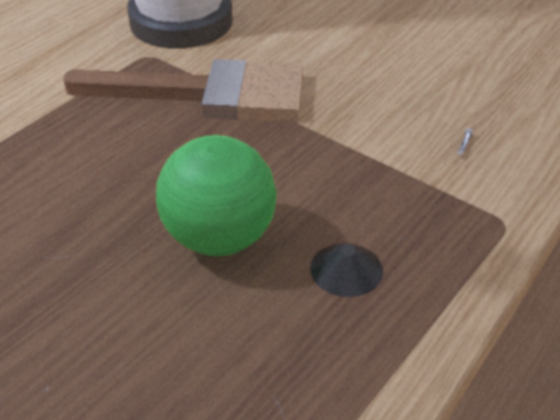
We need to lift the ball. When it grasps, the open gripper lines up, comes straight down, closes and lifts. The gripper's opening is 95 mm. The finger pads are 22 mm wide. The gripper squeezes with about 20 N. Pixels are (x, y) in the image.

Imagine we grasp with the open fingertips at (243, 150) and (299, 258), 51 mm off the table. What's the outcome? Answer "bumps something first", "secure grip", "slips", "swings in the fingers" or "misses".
bumps something first
